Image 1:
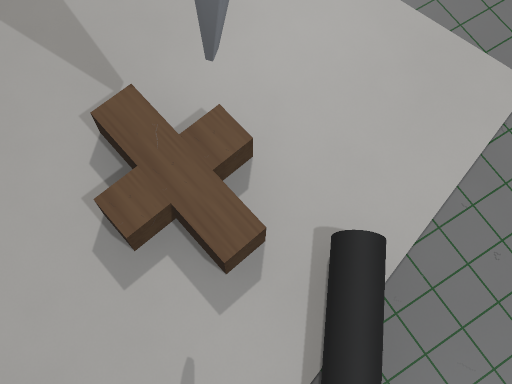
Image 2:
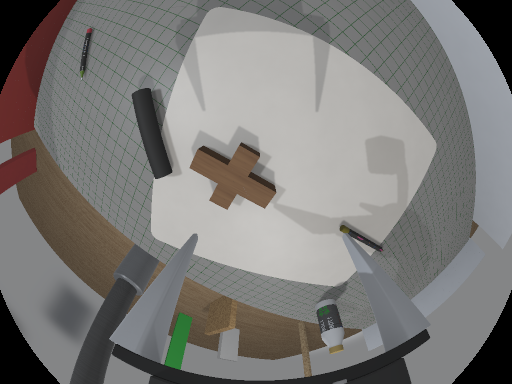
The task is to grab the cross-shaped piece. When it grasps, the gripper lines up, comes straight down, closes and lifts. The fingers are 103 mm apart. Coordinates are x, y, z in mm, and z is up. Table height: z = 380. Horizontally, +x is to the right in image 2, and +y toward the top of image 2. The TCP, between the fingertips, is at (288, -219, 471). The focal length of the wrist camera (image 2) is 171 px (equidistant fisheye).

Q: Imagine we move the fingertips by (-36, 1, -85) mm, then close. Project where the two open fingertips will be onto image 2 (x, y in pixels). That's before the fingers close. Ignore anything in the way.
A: (190, 185) and (281, 185)

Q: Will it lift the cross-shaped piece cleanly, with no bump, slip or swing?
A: Yes.

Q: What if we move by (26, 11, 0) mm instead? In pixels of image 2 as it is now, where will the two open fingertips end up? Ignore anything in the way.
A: (232, 224) and (374, 220)

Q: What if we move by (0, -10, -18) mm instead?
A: (206, 231) and (331, 230)

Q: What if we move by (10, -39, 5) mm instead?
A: (217, 276) and (341, 272)

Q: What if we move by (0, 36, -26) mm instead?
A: (200, 173) and (339, 175)
